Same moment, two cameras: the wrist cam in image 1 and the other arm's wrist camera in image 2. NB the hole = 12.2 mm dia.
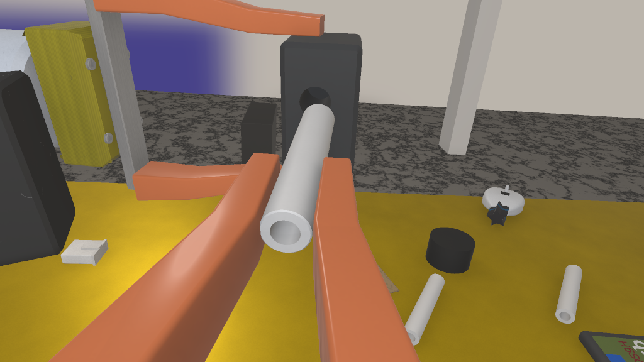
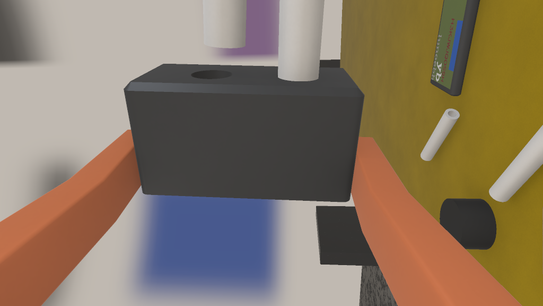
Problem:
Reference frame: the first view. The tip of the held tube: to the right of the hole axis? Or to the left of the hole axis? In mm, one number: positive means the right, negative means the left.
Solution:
3.0

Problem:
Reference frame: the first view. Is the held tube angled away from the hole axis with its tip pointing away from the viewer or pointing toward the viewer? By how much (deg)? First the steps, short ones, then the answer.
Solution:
If it were straight, the held tube would be seen about 19° from end-on
It's seen about 22° from end-on
Its tail end leans 22 - 19 = 3° away from the viewer, so its tip points toward the viewer
Answer: Toward, 3°

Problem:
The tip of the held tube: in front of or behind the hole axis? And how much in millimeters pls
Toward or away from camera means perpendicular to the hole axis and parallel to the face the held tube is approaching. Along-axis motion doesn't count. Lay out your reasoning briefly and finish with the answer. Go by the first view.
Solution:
The first view: tip at (318, 119), hole at (315, 102)
The second view: tip at (224, 44), hole at (211, 74)
Let g be the gap along the axis, d the offset away from the first view's camera, and s the offset to the right in the first view
s ≈ 3.0 mm
In the first view it looks 5.4 mm out along the axis: 0.29 g + 0.96 d - 0.03 s = 5.4
In the second view it looks 8.3 mm out along the axis: 0.98 g - 0.09 d + 0.19 s = 8.3
Solving: g = 8.2 mm, d = 3.2 mm
Answer: Behind, 3.2 mm
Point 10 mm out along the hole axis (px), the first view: (312, 110)
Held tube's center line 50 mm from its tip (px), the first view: (297, 190)
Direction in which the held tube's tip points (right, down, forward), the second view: [-0.07, 0.89, 0.45]
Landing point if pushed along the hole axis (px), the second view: (226, 73)
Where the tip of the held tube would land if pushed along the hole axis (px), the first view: (320, 112)

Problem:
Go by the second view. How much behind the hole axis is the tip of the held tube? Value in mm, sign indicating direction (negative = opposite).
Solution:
1.3

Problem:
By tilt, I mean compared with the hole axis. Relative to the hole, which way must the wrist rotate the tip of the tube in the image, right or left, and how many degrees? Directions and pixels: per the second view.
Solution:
Right, 3 degrees

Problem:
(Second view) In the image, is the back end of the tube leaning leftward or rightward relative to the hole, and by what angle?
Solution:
Rightward, 3°
